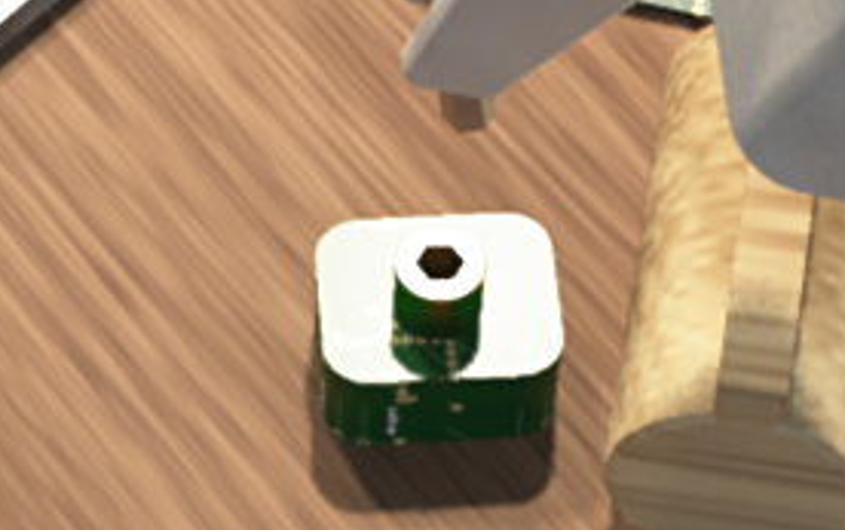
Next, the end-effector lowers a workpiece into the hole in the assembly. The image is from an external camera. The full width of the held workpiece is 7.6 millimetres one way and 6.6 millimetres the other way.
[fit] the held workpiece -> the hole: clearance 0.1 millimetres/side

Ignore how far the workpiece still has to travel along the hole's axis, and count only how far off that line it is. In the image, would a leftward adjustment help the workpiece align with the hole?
Yes

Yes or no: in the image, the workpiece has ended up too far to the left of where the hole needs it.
No
